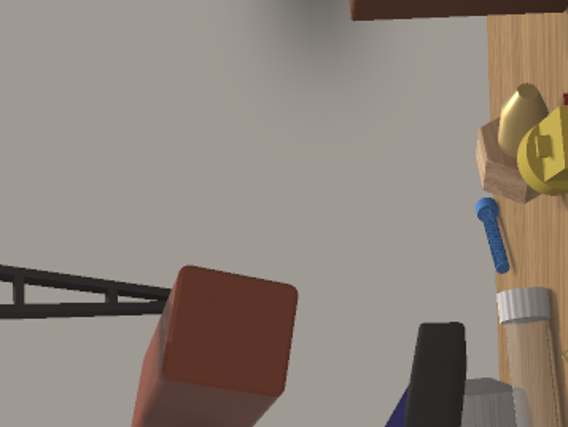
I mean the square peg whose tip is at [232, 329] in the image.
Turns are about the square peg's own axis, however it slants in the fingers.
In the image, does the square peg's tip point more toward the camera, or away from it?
Toward

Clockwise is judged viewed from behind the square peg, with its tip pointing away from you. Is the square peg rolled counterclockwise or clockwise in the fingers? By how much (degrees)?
Counterclockwise, 13°

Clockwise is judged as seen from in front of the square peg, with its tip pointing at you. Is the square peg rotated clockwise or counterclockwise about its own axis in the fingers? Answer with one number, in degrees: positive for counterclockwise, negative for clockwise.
-13
